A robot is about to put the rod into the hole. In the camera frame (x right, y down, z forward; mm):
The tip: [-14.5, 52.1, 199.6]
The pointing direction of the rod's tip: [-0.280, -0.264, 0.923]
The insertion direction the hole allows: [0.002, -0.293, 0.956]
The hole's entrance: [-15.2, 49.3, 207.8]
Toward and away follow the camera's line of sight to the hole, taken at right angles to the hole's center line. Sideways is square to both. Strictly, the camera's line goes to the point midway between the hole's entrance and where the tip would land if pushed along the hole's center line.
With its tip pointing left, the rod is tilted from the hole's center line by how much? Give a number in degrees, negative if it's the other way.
16

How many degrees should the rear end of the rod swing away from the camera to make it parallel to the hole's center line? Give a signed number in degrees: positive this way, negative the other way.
3

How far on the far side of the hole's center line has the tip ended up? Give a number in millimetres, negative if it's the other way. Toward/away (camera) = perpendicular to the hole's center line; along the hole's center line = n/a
0.2

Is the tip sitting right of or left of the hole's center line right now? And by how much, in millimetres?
right, 0.8 mm
